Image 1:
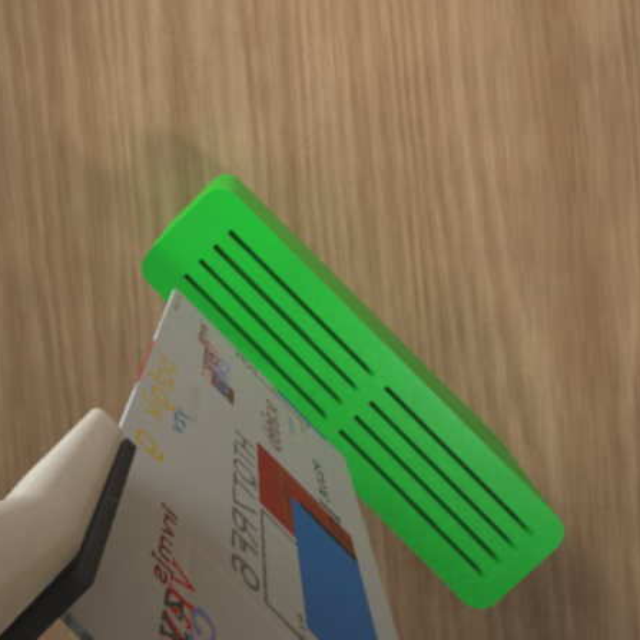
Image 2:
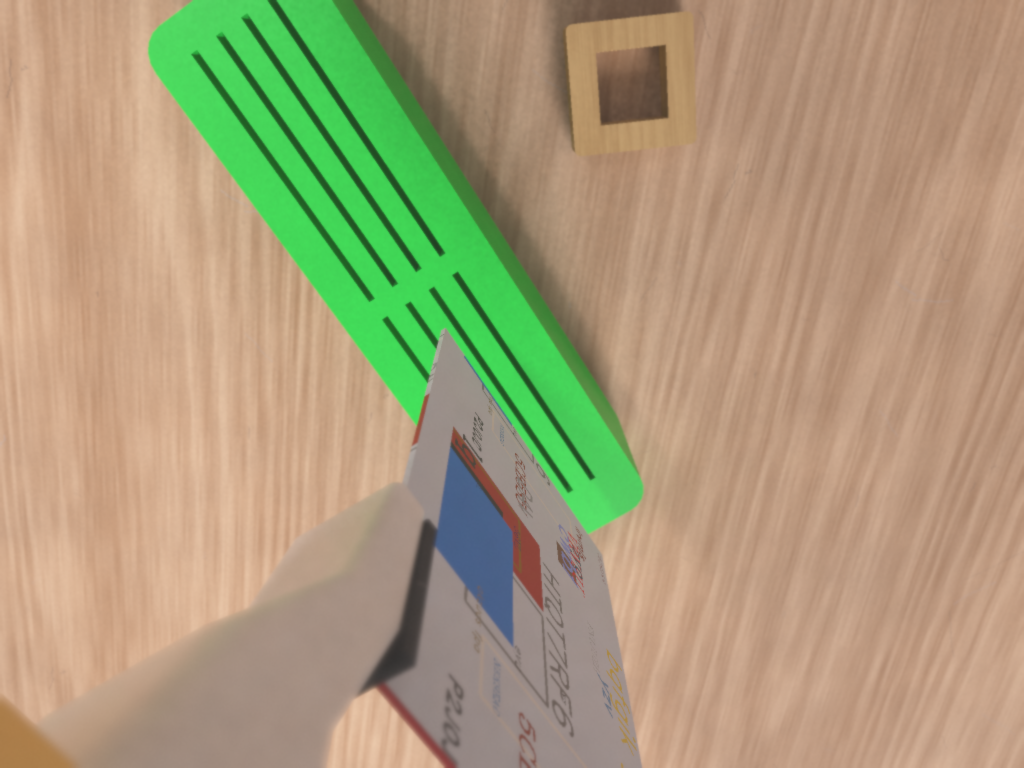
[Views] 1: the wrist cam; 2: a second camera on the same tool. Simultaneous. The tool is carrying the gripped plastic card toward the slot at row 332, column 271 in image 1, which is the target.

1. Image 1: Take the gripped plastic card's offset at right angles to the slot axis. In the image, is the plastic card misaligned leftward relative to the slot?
Yes
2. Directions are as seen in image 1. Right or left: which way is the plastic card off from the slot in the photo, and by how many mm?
Left, 3.6 mm
